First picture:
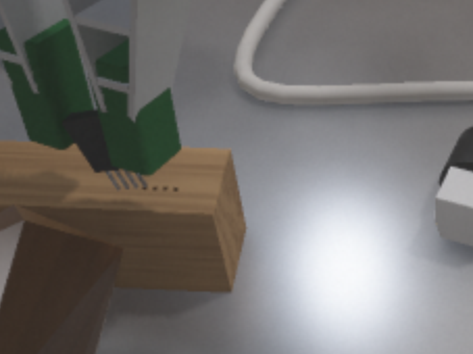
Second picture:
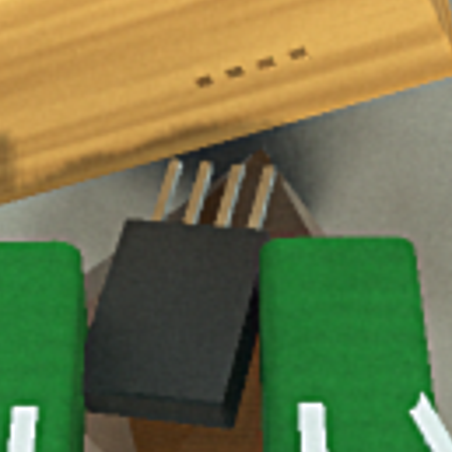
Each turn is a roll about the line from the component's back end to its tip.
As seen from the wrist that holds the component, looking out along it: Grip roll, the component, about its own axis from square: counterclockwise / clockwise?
counterclockwise
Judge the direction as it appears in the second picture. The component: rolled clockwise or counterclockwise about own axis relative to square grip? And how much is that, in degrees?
counterclockwise, 13°
